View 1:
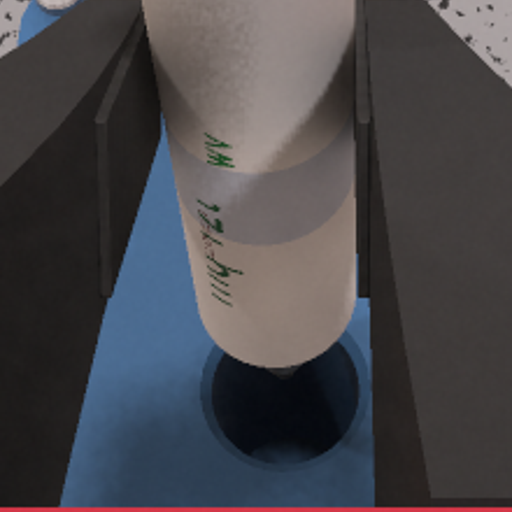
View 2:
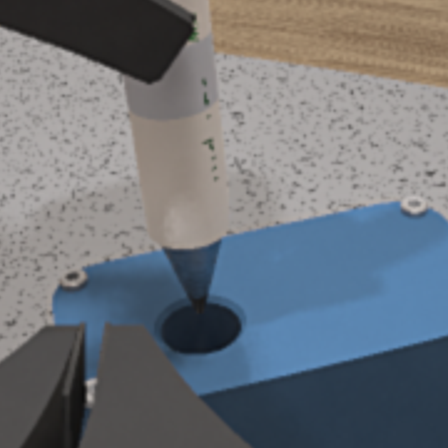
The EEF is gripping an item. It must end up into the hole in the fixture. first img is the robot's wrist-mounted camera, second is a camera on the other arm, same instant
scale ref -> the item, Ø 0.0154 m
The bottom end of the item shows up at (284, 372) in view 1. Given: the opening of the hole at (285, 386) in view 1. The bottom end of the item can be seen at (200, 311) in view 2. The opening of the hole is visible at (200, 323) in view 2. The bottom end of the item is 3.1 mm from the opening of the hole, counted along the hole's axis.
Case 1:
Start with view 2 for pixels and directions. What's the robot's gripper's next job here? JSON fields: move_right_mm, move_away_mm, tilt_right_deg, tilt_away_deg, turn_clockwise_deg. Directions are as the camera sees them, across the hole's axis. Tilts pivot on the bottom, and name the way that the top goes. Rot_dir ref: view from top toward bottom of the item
{"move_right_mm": -0.3, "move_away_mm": 0.0, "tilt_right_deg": 0, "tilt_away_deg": -1, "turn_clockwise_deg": 0}
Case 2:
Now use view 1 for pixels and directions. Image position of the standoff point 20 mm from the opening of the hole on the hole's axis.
(279, 307)
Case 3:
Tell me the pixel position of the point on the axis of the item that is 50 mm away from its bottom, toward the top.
(262, 134)
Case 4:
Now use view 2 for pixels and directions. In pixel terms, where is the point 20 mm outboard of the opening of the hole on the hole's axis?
(189, 240)
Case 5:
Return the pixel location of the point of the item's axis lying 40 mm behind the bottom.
(176, 127)
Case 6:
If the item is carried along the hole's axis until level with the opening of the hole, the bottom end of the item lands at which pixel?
(201, 323)
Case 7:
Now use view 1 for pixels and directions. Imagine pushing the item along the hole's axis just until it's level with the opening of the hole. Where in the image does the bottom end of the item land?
(285, 383)
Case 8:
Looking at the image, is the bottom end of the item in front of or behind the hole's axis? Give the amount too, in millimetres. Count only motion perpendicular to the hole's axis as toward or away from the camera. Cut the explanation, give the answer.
behind, 0.3 mm
